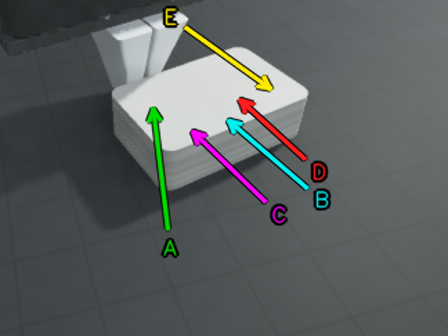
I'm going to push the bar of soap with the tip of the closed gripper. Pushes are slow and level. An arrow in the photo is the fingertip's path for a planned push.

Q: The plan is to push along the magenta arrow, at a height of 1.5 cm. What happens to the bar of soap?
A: It slides, and turns clockwise by about 15° (seen from above).
